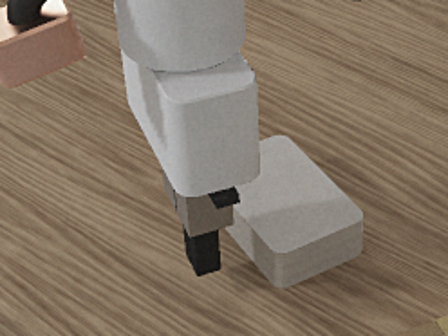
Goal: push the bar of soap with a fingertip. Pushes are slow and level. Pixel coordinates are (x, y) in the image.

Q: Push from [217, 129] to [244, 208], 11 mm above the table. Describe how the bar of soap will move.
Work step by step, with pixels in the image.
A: In the image, it goes mostly down.
The center of mass is at [281, 208].
The push's line passes left of the center of mass.
Pushing down, left of the center of mass, turns it counterclockwise.
Answer: It slides, and turns counterclockwise by about 15° (seen from above).
